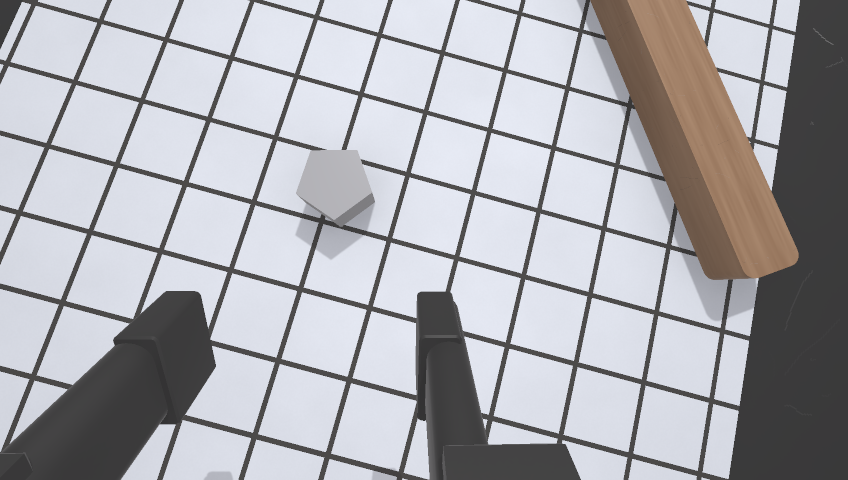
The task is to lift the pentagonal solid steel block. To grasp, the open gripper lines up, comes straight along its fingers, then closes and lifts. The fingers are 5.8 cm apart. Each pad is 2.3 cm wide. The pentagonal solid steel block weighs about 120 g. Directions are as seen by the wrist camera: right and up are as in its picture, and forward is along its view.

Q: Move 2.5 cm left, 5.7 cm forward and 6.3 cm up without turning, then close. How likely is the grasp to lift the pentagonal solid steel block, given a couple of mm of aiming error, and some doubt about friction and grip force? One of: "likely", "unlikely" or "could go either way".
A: unlikely

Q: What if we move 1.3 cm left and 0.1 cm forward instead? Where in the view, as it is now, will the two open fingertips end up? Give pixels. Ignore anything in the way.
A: (163, 330) and (370, 329)

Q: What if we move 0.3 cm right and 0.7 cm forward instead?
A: (233, 325) and (427, 325)

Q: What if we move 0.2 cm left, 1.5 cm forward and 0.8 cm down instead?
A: (227, 345) and (410, 344)

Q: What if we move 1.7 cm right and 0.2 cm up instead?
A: (271, 325) and (476, 324)

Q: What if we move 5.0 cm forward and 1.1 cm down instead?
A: (275, 329) and (418, 328)

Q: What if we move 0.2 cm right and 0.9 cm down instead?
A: (216, 363) and (422, 361)

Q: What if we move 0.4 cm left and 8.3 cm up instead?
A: (193, 35) and (400, 42)
